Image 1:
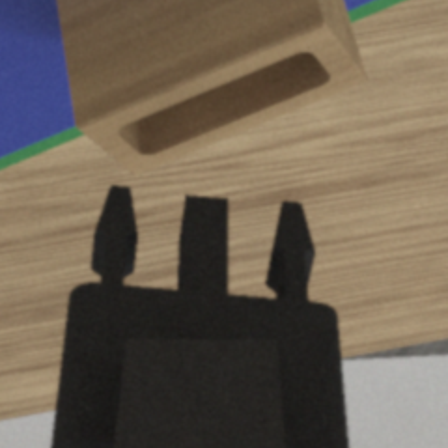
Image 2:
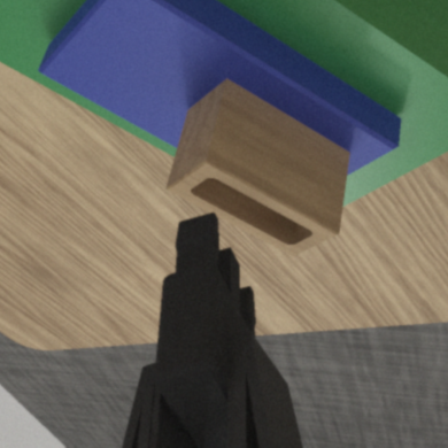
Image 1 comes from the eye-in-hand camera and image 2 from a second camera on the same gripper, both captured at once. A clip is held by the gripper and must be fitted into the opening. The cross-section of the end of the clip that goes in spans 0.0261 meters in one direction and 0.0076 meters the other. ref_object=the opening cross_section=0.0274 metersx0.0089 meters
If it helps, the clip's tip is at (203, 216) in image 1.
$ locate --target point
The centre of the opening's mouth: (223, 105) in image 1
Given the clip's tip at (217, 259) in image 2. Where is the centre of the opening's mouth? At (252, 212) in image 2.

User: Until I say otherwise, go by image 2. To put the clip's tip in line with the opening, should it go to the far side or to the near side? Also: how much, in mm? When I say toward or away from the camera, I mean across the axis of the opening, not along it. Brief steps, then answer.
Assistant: Image 2: tip at (217, 259), opening at (252, 212)
Image 1: tip at (203, 216), opening at (223, 105)
Let g be the gap along the axis, d the offset away from image 2's camera, and s the offset to the right in image 2
s ≈ -5.0 mm
In image 2 it looks 10.4 mm out along the axis: 0.86 g + 0.52 d + 0.01 s = 10.4
In image 1 it looks -5.4 mm across the axis (right is positive): 0.73 d + 0.68 s = -5.4
Solving: g = 13.8 mm, d = -2.7 mm
So: 2.7 mm to the far side
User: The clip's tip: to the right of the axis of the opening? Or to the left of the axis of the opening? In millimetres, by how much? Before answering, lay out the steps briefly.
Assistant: Tip at (217, 259), opening at (252, 212)
Gap along the axis ≈ 13.8 mm
Pushed straight in, it lands at (230, 201)
Its miss has a component of 23.9 px left
Scale that way ≈ 4.8 px/mm
Offset = 23.9 / 4.8 = 5.0 mm
So: 5.0 mm left
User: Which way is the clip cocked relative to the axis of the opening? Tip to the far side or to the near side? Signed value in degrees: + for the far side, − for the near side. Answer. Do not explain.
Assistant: +19
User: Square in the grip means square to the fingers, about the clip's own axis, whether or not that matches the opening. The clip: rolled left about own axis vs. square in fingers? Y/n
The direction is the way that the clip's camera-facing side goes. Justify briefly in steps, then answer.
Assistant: Across its tip, its midline runs from (199, 263) to (235, 254)
Square in the fingers, that would run from (200, 265) to (234, 252)
So it's rolled about 7° right
So: No
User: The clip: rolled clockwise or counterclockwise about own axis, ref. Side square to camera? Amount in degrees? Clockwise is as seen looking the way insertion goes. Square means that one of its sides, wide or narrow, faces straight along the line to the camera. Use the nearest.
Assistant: 21° counterclockwise
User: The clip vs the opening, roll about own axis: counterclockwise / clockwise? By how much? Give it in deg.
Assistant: 34° clockwise
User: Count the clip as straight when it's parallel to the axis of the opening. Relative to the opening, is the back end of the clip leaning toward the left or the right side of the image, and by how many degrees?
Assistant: Toward the right side, 8 degrees
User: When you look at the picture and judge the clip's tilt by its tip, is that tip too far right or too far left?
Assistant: The tip is too far left.
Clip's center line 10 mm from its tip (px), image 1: (202, 276)
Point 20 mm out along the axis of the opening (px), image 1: (255, 245)
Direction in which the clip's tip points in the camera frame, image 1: [0.00, -0.58, 0.81]
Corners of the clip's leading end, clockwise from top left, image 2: (177, 221), (214, 211), (254, 293), (220, 302)
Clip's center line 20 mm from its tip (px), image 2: (216, 336)
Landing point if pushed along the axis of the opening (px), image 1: (184, 121)
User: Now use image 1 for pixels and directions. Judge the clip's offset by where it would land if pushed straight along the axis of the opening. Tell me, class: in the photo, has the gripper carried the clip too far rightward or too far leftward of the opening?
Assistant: It has carried it too far leftward.
